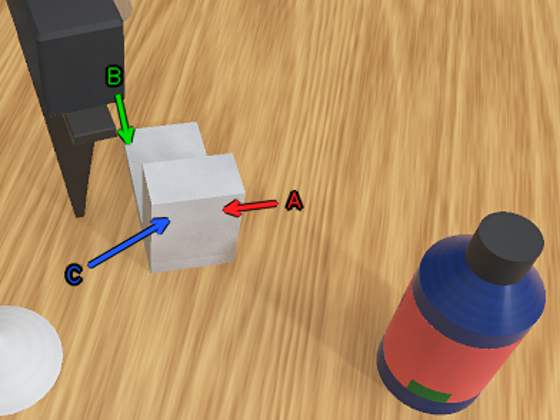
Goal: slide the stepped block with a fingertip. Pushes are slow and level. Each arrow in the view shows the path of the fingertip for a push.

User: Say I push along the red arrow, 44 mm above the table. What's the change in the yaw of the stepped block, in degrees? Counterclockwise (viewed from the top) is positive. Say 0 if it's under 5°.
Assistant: -9

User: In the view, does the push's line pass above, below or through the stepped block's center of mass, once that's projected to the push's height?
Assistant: Below it

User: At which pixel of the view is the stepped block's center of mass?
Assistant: (183, 202)

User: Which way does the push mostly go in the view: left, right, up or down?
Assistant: left

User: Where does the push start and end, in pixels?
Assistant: From (275, 203) to (226, 209)
